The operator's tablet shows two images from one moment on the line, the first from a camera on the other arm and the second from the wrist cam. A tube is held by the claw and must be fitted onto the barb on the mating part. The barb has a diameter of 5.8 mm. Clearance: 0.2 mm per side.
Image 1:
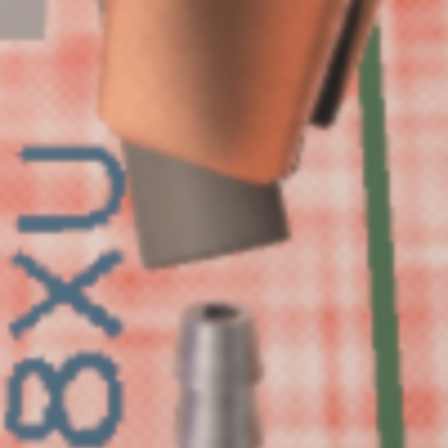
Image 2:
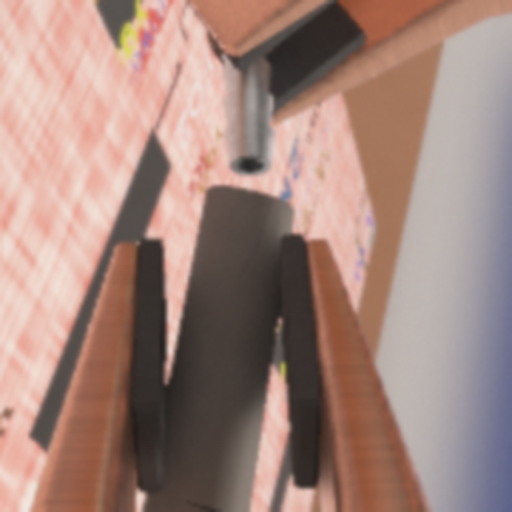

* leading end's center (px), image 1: (217, 256)
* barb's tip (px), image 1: (217, 312)
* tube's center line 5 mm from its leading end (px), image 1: (201, 171)
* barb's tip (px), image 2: (250, 166)
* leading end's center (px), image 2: (250, 197)
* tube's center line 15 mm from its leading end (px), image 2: (220, 369)
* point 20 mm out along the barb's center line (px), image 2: (260, 386)
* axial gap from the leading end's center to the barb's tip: 3.3 mm
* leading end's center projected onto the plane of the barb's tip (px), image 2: (249, 166)
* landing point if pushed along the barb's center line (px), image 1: (217, 311)

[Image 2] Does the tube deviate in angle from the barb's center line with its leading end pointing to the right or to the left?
right

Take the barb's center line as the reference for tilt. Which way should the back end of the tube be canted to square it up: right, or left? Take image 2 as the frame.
It should be canted right.

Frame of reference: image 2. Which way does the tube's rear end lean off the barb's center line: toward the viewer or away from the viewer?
away

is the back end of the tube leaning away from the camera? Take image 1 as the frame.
yes
